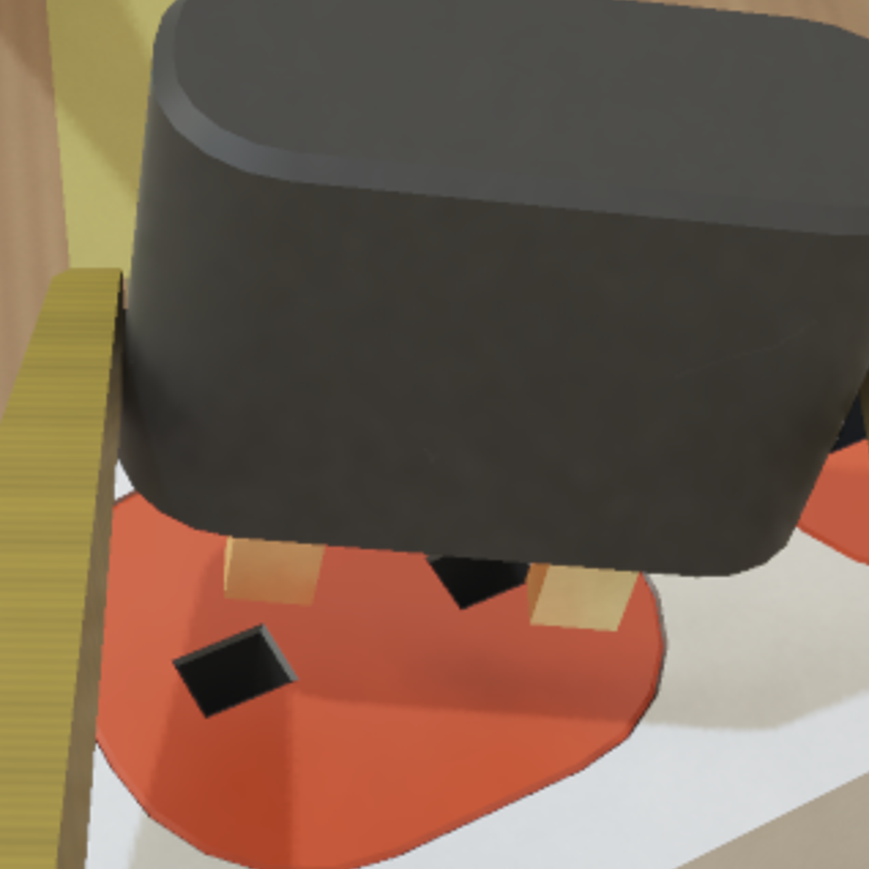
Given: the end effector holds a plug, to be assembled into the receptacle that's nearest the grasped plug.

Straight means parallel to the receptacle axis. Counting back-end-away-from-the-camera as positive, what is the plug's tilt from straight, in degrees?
2 degrees
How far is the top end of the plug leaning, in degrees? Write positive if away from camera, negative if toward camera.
+2°
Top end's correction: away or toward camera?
toward
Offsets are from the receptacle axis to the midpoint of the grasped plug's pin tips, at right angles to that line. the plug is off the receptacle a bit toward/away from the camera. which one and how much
toward, 2.6 mm
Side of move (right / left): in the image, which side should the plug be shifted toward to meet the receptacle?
Left
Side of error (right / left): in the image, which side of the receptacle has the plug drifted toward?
Right
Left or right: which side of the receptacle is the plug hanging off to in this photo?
right
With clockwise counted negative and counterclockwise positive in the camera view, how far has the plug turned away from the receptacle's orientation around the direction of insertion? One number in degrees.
-30°
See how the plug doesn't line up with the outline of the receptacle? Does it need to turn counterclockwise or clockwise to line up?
counterclockwise
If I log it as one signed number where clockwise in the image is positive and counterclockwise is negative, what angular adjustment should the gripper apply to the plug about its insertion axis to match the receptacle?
-30°
